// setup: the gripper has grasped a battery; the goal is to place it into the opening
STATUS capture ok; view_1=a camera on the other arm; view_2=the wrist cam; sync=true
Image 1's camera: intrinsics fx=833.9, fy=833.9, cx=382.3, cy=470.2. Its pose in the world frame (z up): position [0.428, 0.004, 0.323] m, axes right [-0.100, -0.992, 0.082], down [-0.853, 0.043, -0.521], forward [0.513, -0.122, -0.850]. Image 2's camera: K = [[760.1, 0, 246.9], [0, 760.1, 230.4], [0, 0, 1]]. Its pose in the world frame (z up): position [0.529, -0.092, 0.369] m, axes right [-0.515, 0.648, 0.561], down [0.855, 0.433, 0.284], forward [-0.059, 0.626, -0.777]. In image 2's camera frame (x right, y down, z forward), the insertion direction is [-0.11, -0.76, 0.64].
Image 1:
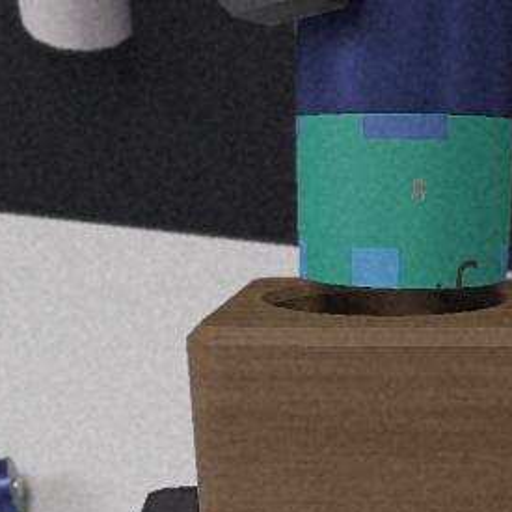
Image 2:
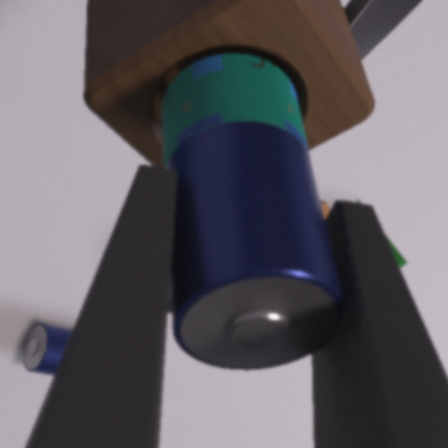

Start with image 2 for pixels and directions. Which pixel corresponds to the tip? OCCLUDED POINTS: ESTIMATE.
(229, 109)
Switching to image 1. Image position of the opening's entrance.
(385, 295)
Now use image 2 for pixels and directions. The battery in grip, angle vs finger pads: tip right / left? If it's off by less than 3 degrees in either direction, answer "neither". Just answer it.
Left
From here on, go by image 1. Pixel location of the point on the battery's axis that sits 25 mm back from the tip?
(407, 58)
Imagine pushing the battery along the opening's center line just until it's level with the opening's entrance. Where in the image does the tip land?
(402, 297)
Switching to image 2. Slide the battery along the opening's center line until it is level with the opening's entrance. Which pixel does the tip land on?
(227, 100)
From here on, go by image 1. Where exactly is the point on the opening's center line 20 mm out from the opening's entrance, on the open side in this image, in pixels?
(385, 127)
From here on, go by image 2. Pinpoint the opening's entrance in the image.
(228, 110)
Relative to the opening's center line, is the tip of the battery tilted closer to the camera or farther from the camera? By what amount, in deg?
Farther, 1 degree
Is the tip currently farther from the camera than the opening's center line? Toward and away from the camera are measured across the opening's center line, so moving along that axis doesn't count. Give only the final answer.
No
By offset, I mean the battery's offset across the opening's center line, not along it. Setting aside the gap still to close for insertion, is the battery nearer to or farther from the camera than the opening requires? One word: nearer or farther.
nearer
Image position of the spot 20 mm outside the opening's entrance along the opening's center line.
(239, 183)
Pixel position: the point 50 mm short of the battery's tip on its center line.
(259, 326)
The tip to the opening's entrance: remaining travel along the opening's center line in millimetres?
2.4 mm
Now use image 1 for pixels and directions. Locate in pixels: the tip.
(402, 277)
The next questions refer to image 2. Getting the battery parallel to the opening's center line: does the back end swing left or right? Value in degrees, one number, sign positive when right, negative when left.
0
